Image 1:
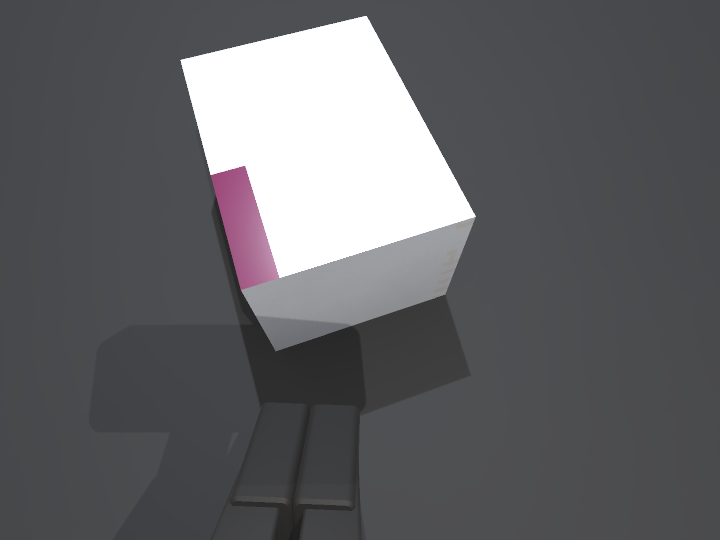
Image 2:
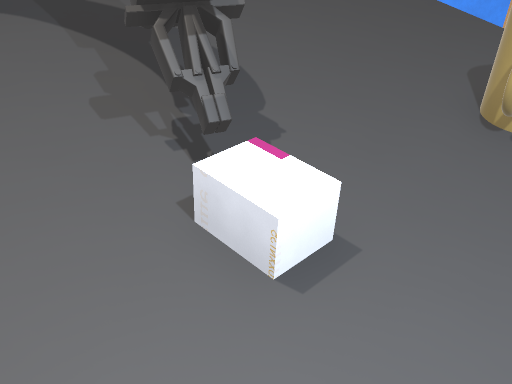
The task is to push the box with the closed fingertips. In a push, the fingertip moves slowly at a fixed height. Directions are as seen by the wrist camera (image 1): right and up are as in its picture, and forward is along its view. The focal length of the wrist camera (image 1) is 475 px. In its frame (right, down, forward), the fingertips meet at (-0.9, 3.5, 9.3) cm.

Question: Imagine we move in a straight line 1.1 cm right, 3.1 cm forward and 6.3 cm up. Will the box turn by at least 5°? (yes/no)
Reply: yes
